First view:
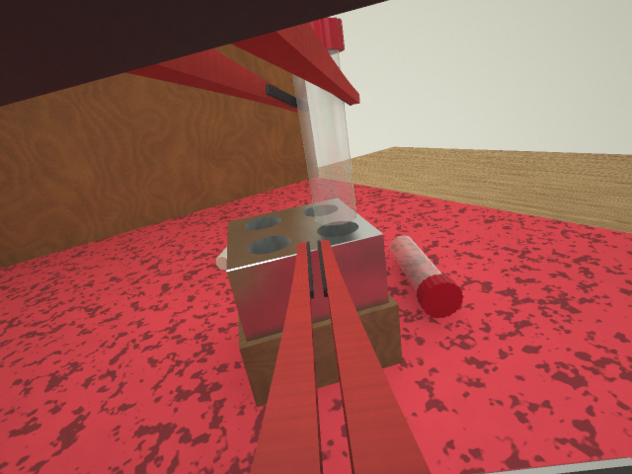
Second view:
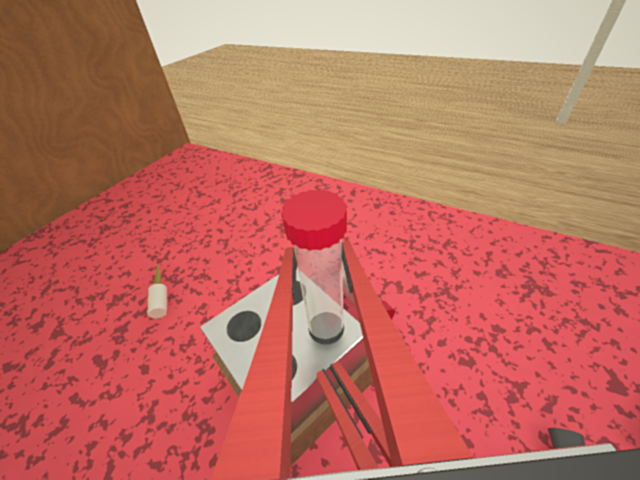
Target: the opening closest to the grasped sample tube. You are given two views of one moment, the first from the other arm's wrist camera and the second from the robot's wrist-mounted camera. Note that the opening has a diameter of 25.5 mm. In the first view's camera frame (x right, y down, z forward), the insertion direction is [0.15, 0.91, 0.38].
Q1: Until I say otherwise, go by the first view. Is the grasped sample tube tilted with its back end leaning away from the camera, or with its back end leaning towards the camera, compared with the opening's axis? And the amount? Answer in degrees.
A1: 0 degrees
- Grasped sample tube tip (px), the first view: [336, 219]
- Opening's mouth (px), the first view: [337, 228]
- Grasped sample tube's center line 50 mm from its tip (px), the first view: [324, 132]
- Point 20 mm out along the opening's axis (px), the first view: [333, 196]
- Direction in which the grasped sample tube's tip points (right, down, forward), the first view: [0.15, 0.91, 0.38]
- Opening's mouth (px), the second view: [326, 327]
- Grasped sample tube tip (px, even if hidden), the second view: [325, 323]
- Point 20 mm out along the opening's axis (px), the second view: [324, 311]
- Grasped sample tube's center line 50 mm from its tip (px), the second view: [320, 276]
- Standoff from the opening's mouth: 6.1 mm
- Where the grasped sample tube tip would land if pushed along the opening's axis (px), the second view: [326, 327]
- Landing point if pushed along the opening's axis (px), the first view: [337, 228]
